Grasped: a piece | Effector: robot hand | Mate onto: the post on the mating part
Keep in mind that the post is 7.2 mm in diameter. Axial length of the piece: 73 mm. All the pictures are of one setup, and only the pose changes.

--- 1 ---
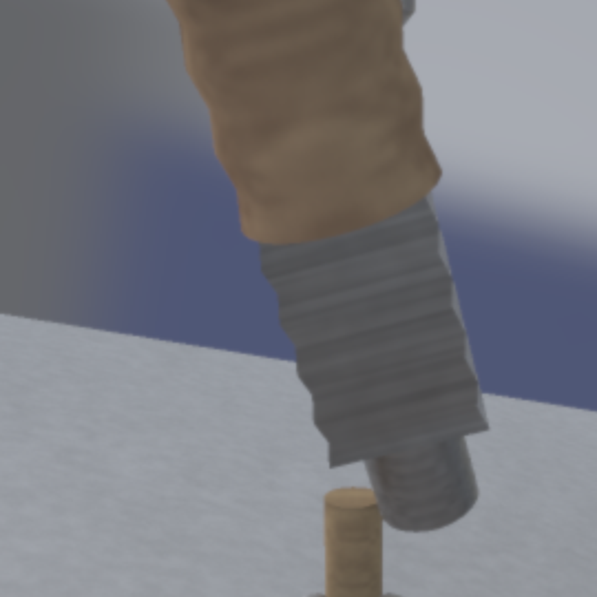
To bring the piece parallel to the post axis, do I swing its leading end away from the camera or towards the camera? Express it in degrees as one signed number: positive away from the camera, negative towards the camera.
-14

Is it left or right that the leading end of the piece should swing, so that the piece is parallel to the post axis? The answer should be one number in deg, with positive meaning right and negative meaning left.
-15
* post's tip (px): [352, 497]

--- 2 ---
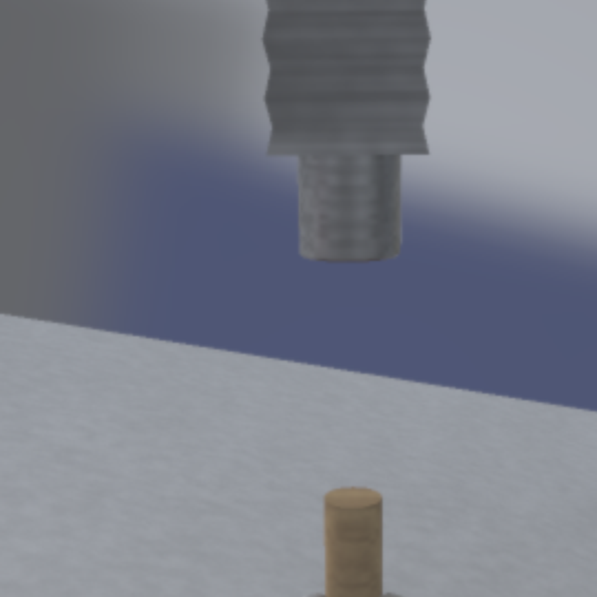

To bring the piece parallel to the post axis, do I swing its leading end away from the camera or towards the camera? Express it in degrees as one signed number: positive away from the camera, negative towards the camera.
0

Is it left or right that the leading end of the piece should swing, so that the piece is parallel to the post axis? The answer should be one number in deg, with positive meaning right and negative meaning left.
0
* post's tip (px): [352, 497]

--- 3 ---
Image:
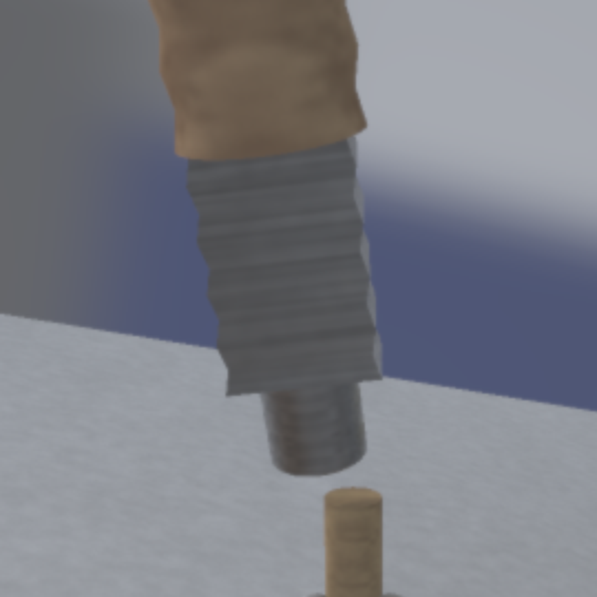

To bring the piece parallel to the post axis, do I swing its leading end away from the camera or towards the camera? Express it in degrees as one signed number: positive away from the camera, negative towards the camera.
-8

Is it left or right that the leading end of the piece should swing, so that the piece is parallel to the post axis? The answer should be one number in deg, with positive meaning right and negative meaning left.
-7
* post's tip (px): [352, 497]

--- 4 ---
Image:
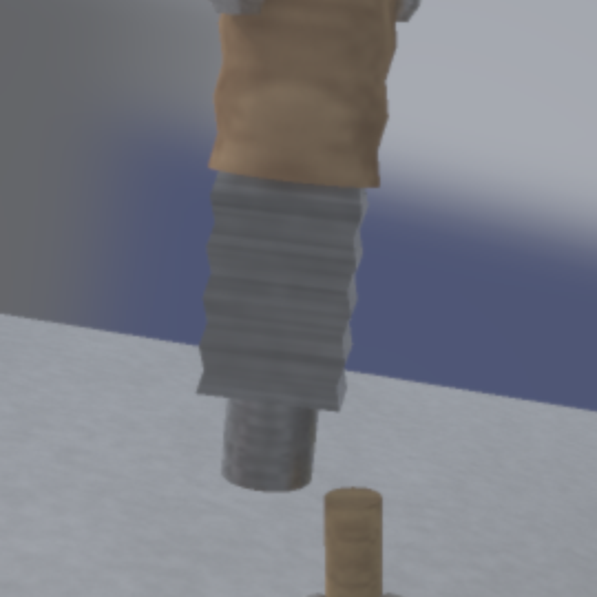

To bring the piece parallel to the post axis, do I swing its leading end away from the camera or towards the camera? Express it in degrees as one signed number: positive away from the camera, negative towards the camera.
1

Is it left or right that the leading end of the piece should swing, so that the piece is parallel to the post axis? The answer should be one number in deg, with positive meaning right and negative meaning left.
7
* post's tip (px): [352, 497]

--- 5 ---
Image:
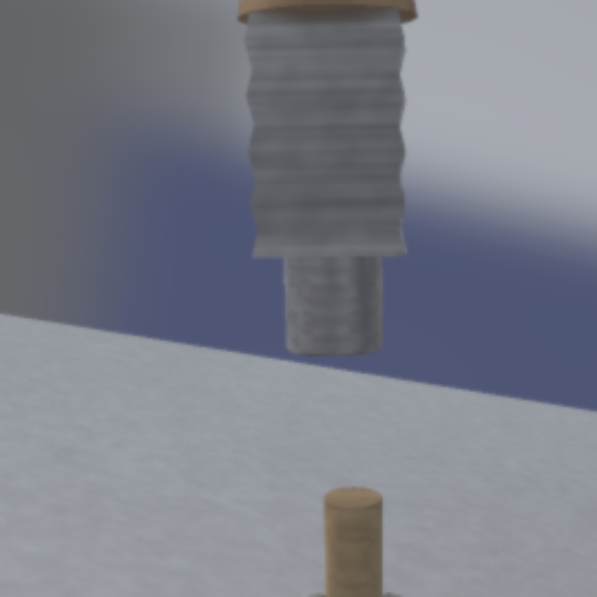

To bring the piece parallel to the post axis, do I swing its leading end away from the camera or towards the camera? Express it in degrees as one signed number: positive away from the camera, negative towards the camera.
5

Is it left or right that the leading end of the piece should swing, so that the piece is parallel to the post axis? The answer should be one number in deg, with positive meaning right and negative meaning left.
0
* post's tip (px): [352, 497]

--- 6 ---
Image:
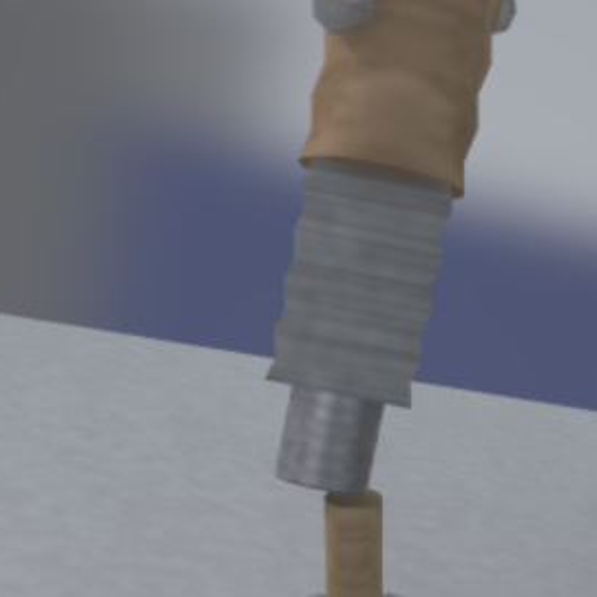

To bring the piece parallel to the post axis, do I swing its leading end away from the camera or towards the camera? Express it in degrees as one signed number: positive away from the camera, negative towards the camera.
14

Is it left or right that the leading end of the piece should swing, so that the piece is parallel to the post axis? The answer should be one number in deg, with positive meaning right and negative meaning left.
12
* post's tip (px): [352, 497]

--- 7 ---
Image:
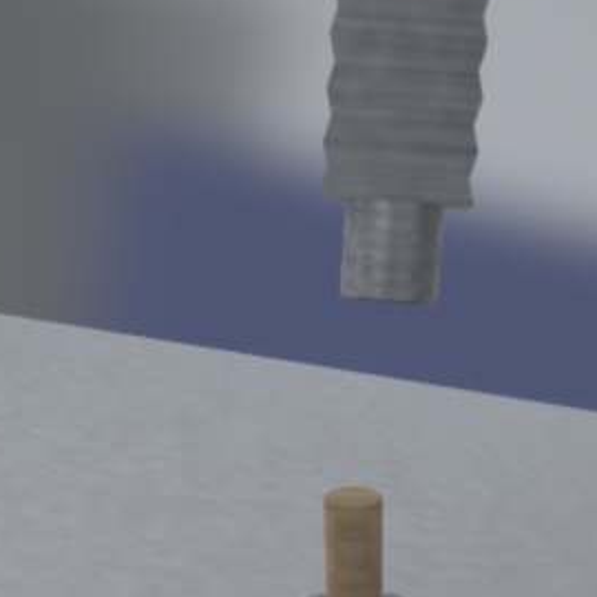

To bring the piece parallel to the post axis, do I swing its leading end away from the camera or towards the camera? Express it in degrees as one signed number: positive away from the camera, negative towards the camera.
8

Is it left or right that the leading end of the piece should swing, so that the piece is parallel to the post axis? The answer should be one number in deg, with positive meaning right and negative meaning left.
4
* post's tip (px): [352, 497]

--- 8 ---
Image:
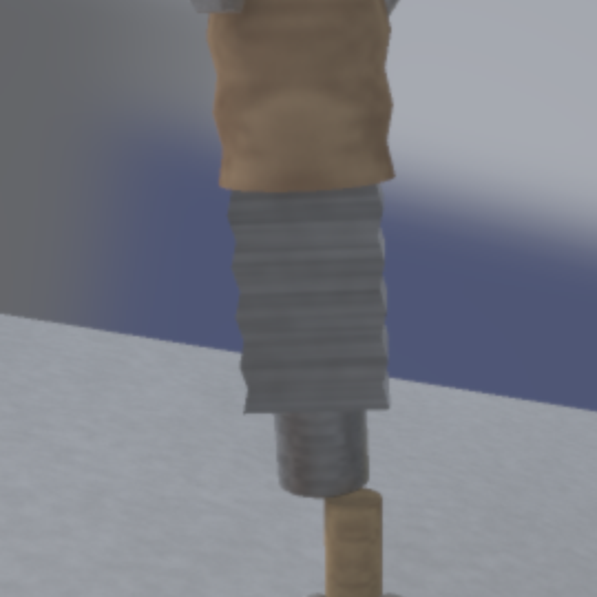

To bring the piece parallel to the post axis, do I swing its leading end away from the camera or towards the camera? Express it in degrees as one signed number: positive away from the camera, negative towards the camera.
-2

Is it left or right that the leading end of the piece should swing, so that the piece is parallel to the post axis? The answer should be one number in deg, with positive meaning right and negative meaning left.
-2
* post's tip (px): [352, 497]
